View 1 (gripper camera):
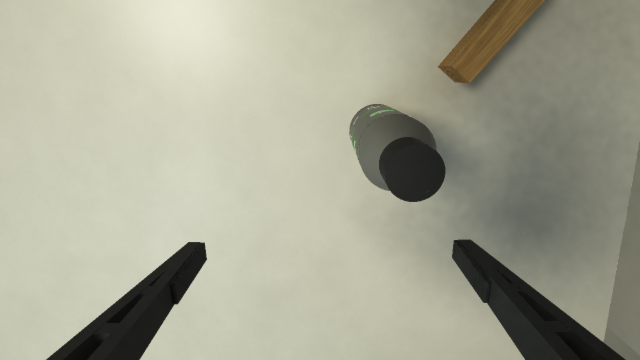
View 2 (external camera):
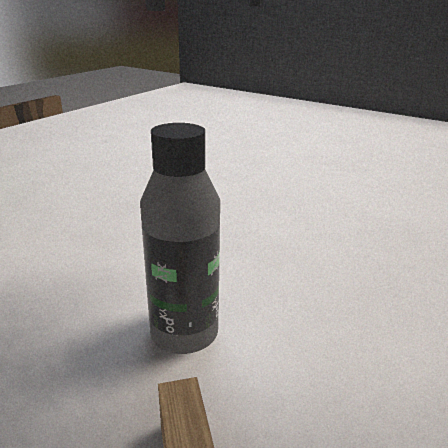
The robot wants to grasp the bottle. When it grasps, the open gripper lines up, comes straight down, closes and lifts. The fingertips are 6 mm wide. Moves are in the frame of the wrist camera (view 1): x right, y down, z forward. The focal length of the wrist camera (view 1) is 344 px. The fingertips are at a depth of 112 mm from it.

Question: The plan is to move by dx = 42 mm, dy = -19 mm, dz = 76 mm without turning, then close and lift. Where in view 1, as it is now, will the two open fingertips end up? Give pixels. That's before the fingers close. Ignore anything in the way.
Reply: (328, 188) and (475, 186)

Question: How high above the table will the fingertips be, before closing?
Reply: 109 mm

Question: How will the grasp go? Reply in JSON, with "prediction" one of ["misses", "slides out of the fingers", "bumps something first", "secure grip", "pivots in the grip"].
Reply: {"prediction": "slides out of the fingers"}
